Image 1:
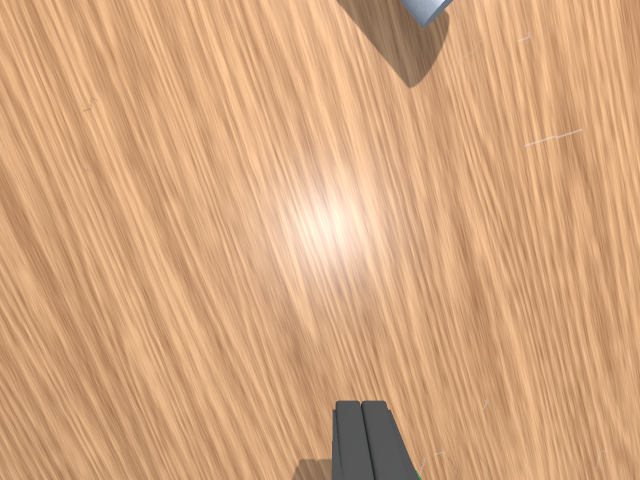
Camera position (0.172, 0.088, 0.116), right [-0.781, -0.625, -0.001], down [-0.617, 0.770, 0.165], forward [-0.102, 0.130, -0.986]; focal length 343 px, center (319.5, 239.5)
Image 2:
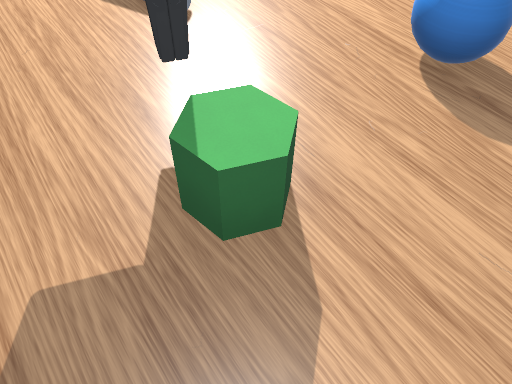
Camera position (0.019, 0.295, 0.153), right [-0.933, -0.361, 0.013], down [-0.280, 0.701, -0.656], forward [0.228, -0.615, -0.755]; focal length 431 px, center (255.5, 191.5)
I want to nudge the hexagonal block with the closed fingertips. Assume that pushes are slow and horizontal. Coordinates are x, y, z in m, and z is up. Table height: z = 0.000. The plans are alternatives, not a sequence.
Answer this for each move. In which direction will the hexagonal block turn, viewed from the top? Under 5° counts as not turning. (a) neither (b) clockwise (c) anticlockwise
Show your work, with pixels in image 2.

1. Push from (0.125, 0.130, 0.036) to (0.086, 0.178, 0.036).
Center of mass: (236, 162)
Path: (172, 52) to (200, 131)
Looking along the push, its line passes 0.013 m right of the center of mass.
Pushing on the right turns it counterclockwise.
Answer: c

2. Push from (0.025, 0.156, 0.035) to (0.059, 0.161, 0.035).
Center of mass: (236, 162)
Path: (359, 138) to (277, 126)
Looking along the push, its line passes 0.012 m right of the center of mass.
Pushing on the right turns it counterclockwise.
Answer: c
